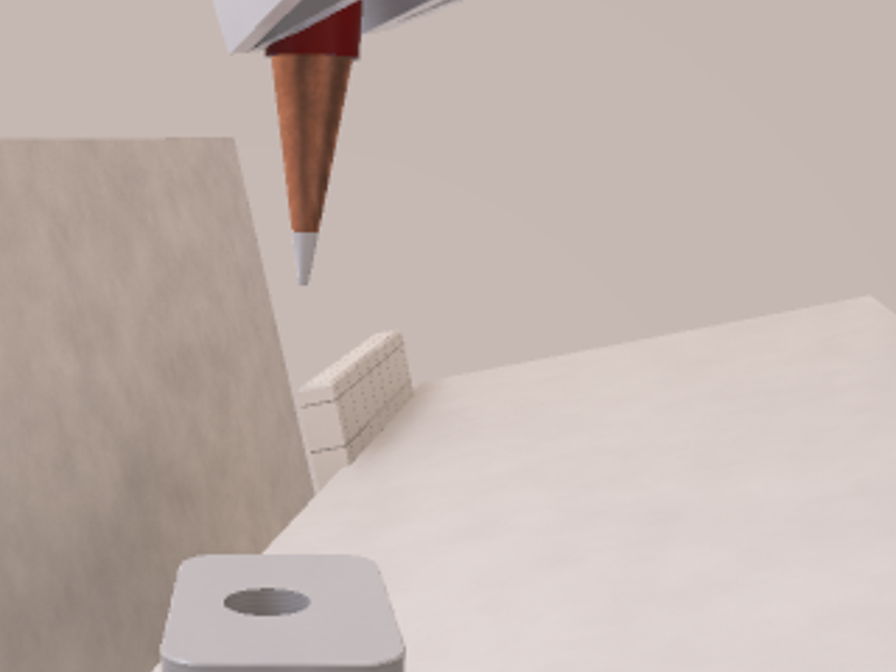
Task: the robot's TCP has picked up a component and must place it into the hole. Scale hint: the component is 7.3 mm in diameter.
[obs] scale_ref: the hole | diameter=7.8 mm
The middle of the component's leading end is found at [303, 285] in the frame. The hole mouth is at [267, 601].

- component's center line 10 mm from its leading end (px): [308, 154]
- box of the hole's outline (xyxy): [223, 588, 310, 615]
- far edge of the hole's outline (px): [267, 588]
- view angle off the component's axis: 85°
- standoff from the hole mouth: 26.7 mm
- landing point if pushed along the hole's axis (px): [299, 594]
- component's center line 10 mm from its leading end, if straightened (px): [304, 154]
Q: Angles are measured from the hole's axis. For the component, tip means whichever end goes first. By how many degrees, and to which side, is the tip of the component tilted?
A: 2° to the left
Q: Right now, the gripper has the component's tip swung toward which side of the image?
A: Left
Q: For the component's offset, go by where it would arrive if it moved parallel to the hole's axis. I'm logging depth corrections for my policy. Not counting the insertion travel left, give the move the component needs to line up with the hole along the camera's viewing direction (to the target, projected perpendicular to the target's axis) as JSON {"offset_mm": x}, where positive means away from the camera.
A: {"offset_mm": -2.1}
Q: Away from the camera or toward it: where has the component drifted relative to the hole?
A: Away from it
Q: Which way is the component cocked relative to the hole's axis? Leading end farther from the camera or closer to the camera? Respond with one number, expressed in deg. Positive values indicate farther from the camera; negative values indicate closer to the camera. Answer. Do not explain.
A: 2
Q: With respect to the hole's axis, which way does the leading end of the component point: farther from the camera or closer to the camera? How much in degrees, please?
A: 2° farther
